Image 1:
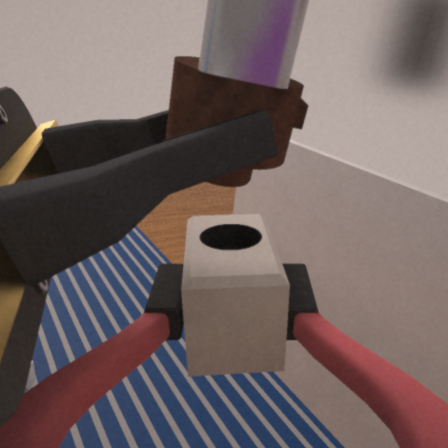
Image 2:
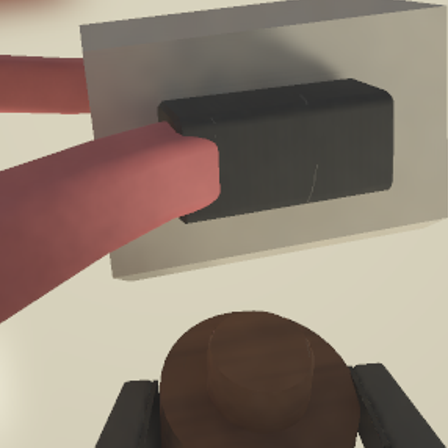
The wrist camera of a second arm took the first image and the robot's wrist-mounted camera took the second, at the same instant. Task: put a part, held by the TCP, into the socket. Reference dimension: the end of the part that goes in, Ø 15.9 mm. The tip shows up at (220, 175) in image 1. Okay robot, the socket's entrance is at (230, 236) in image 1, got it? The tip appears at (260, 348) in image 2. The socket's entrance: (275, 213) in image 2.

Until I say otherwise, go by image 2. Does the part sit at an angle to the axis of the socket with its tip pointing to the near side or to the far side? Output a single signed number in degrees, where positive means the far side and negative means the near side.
-10
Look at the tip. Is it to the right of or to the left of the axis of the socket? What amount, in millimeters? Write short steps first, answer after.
Tip at (260, 348), socket at (275, 213)
Gap along the axis ≈ 19.9 mm
Pushed straight in, it lands at (251, 226)
Its miss has a component of 25.1 px left
Scale that way ≈ 6.89 px/mm
Offset = 25.1 / 6.89 = 3.6 mm
Answer: Left, 3.6 mm
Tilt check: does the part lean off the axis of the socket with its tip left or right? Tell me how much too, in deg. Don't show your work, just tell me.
Right, 7°
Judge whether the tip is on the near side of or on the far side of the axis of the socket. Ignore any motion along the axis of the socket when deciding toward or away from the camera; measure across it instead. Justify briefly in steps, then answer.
Image 2: tip at (260, 348), socket at (275, 213)
Image 1: tip at (220, 175), socket at (230, 236)
Let g be the gap along the axis, d the offset away from image 2's camera, and s the offset to the right in image 2
s ≈ -3.6 mm
In image 2 it looks 19.6 mm out along the axis: 0.9 g - 0.44 d - 0.01 s = 19.6
In image 1 it looks -2.5 mm across the axis (right is positive): 0.94 d - 0.33 s = -2.5
Solving: g = 19.8 mm, d = -3.9 mm
Answer: Near side
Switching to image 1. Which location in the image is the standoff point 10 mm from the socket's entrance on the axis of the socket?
(230, 204)
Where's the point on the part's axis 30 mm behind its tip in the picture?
(243, 52)
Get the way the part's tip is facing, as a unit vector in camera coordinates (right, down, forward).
[-0.20, 0.85, 0.48]
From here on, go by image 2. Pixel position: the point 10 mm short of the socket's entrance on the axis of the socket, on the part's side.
(279, 273)
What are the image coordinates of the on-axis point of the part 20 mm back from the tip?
(254, 439)
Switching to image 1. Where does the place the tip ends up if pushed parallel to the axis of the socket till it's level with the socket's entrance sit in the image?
(222, 243)
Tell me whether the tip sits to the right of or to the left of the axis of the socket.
Left
